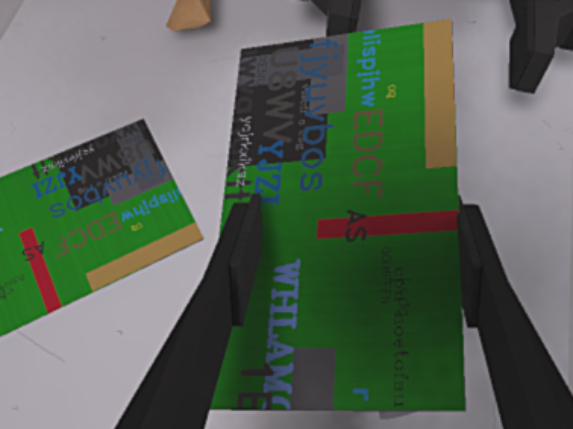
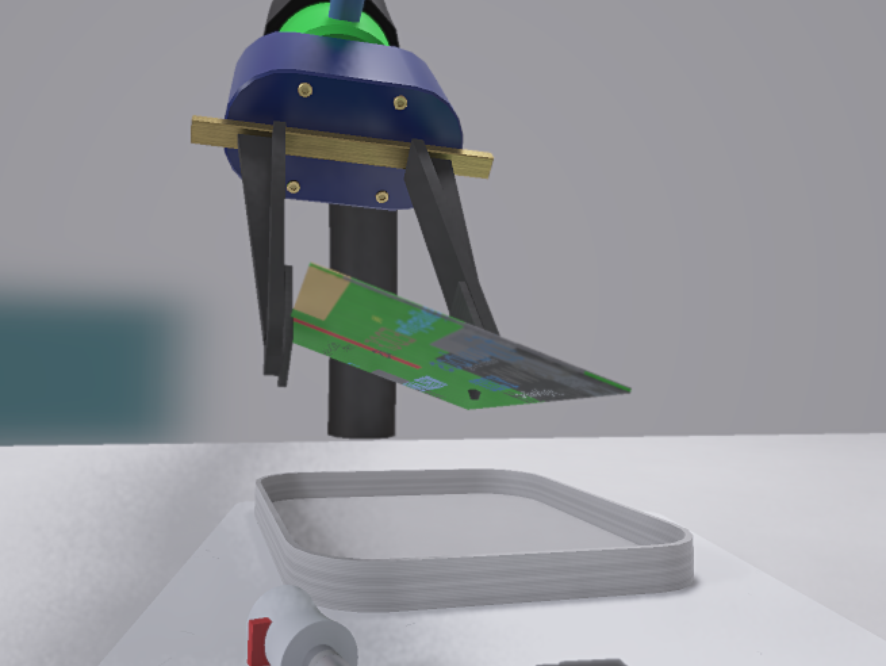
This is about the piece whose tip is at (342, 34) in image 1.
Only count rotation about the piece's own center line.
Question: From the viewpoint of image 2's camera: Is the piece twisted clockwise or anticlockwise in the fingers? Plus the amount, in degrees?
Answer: Clockwise, 17°
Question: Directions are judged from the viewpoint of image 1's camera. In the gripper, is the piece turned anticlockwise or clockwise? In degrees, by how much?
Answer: Anticlockwise, 17°
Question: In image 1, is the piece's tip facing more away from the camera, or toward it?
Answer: Away
